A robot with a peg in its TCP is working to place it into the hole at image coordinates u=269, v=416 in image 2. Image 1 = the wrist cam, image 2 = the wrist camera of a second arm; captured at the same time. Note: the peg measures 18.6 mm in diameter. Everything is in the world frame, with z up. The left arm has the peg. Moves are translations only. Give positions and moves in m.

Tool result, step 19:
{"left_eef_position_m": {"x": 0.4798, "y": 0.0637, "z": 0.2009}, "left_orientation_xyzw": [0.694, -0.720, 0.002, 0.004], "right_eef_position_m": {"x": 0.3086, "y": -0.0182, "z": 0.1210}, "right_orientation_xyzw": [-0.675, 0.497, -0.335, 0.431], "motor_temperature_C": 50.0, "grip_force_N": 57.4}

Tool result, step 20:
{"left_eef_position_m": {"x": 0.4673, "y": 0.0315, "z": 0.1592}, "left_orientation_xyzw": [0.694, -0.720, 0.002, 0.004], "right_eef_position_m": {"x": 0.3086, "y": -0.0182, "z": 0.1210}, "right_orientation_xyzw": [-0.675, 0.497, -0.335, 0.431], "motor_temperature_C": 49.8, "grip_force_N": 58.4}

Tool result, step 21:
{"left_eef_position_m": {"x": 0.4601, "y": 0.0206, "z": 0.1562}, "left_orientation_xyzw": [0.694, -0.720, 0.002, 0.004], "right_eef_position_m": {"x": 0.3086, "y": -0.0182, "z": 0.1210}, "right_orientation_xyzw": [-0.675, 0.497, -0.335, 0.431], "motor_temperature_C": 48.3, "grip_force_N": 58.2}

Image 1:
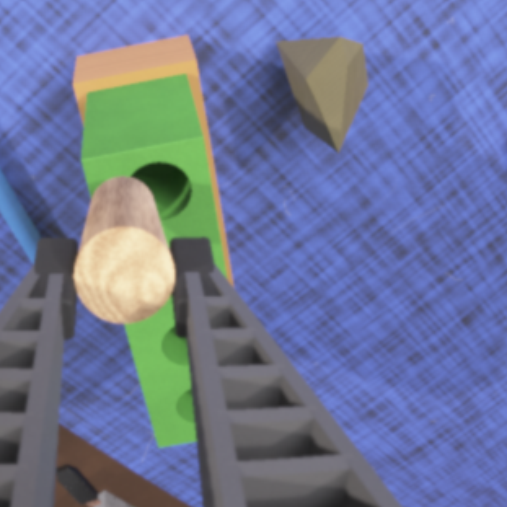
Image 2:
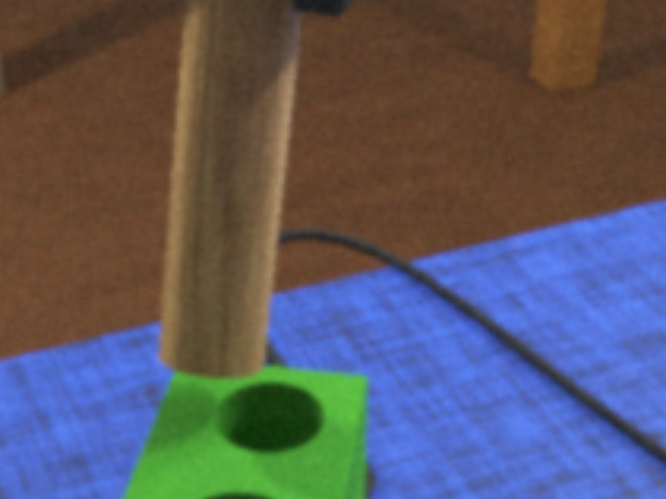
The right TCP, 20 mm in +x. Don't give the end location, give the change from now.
{"x": 0.0200, "y": 0.0000, "z": 0.0000}
